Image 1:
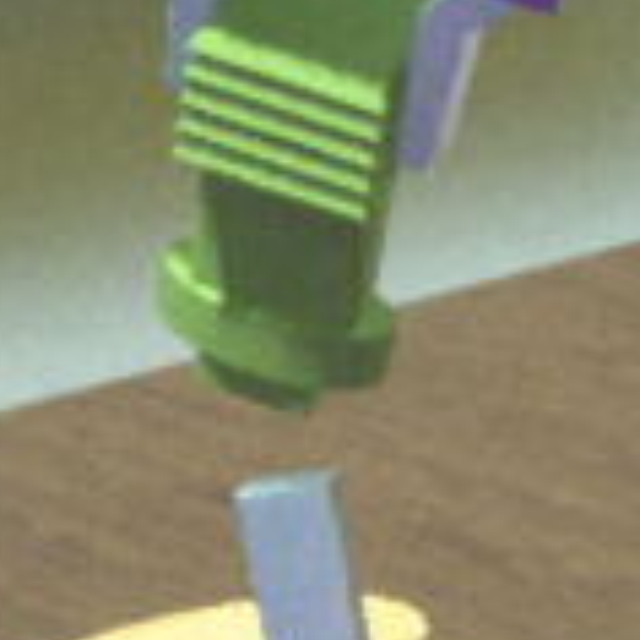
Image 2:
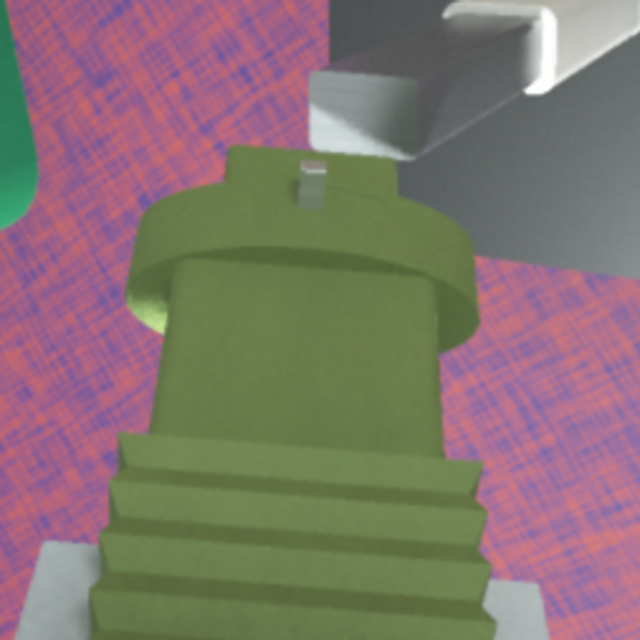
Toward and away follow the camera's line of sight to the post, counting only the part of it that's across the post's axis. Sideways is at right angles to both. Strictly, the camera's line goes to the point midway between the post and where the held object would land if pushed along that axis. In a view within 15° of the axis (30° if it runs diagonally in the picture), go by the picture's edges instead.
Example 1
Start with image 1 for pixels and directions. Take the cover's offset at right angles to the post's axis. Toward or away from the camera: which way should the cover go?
Away from the camera
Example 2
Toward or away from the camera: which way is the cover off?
Toward the camera
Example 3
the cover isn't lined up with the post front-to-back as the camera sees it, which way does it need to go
back, away from the camera
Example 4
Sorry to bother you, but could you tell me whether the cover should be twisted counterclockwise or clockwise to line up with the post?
Counterclockwise
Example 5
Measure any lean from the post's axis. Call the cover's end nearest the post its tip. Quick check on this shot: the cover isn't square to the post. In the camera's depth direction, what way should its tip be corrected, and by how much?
Toward the camera, 31°
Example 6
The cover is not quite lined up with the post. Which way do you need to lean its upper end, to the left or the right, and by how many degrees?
To the left, 15°
